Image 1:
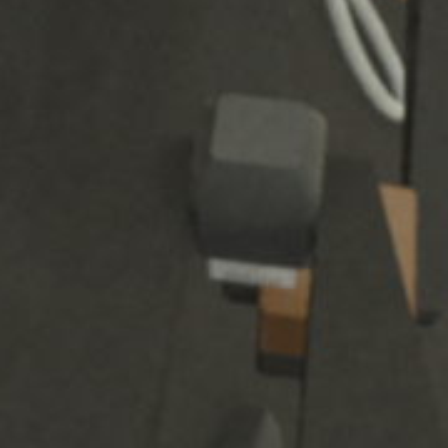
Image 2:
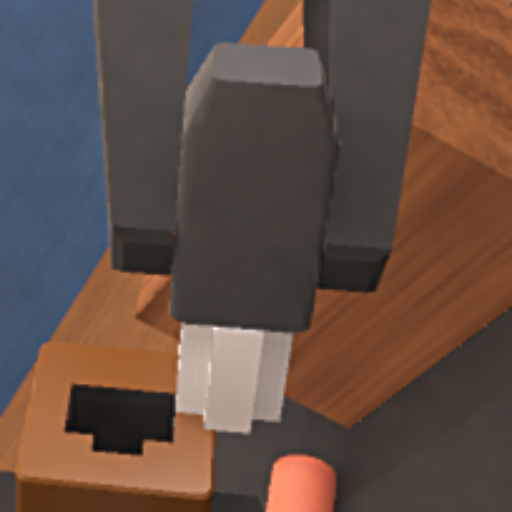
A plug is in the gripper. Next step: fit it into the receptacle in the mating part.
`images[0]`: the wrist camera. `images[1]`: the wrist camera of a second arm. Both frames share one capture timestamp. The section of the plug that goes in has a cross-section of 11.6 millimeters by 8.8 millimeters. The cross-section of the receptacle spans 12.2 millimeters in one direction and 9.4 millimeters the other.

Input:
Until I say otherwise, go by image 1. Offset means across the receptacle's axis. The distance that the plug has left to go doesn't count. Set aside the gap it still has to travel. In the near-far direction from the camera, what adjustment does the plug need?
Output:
Move it farther from the camera.
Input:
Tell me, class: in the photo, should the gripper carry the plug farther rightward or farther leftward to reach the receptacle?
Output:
It should carry it farther rightward.
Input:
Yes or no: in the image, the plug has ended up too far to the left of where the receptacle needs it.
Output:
Yes
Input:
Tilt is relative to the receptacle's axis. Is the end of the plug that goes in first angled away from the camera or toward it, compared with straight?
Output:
away
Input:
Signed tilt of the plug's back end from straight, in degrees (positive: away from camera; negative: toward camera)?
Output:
-4°
